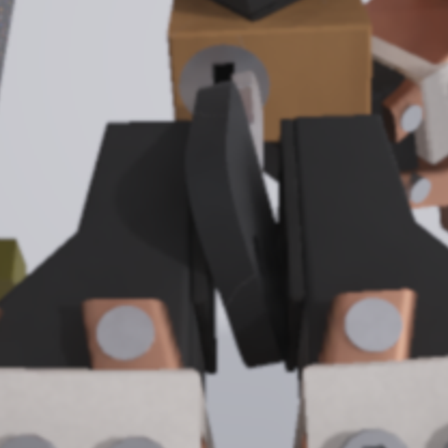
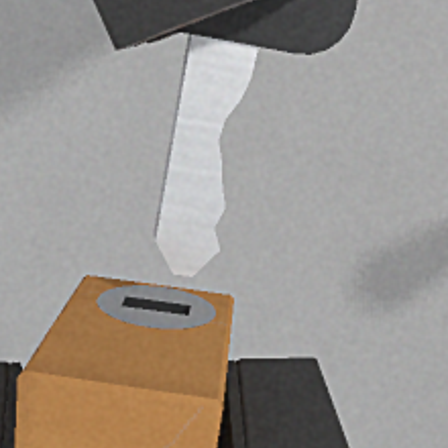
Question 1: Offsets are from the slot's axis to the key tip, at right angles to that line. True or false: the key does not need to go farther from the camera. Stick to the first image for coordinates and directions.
False

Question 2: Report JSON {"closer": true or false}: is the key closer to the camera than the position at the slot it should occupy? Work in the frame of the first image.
{"closer": true}

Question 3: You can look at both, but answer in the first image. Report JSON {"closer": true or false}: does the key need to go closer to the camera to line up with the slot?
{"closer": false}

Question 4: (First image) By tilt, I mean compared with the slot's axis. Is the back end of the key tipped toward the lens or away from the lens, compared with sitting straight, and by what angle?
Toward the lens, 3°

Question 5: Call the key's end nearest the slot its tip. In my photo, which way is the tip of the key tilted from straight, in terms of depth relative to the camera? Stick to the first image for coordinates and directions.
Away from the camera

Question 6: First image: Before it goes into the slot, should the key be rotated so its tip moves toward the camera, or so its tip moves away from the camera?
It should be rotated so its tip moves toward the camera.

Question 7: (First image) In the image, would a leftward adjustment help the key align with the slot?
Yes

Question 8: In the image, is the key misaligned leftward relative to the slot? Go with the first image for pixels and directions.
No

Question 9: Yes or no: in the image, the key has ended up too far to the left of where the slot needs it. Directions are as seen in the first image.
No

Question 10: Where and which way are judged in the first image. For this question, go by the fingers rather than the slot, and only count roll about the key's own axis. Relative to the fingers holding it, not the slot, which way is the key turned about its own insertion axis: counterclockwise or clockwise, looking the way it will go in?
Counterclockwise

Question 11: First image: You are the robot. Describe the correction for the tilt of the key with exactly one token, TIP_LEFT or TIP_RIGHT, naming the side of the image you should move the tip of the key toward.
TIP_LEFT

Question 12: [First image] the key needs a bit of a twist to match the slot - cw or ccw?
cw

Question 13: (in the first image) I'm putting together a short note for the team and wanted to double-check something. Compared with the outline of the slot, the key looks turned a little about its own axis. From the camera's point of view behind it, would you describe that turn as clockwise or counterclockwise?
Counterclockwise
